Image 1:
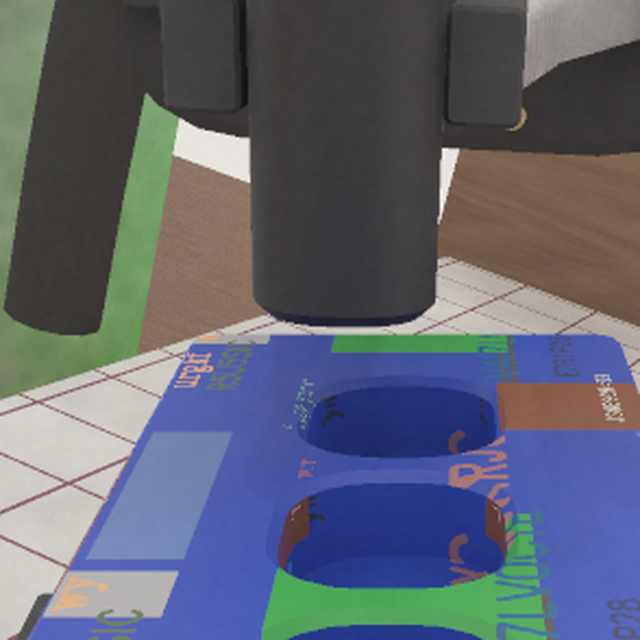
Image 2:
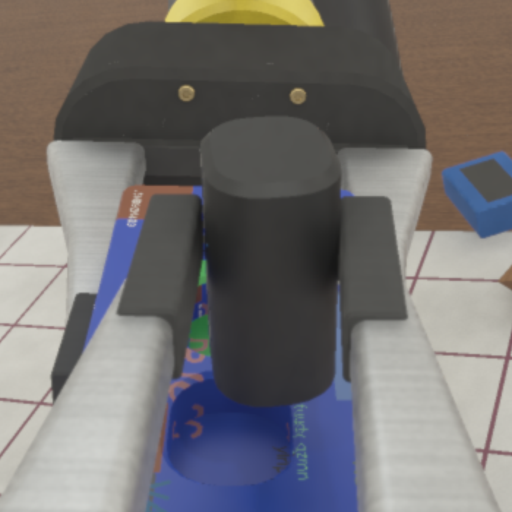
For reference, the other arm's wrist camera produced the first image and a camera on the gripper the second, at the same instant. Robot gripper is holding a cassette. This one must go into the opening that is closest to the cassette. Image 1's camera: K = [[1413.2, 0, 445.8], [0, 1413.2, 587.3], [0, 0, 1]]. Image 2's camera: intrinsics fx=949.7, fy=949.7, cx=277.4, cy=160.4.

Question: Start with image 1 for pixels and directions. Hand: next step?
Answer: Tilt the cassette's rear end 2.4° to the left, pivoting on its tip. Twist it 7.1° clockwise, as seen from its rear end. Shift the cassette 6.4 mm to the right. Then slide it straight in.

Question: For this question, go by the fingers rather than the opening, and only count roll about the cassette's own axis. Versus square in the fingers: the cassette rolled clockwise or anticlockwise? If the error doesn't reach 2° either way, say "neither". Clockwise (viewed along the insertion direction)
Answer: Anticlockwise

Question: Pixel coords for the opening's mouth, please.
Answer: (402, 413)

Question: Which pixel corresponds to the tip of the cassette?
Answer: (342, 300)

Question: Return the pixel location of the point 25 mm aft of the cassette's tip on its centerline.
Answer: (344, 58)

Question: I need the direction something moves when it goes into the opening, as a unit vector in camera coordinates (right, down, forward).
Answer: [0.00, 0.90, 0.45]

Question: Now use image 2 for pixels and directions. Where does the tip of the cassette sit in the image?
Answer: (271, 362)

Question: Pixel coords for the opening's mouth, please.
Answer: (230, 423)

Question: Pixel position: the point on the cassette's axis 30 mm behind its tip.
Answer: (269, 205)

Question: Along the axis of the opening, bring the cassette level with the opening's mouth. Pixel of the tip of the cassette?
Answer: (268, 422)

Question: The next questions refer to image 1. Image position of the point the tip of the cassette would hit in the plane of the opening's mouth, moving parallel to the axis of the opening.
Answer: (346, 414)
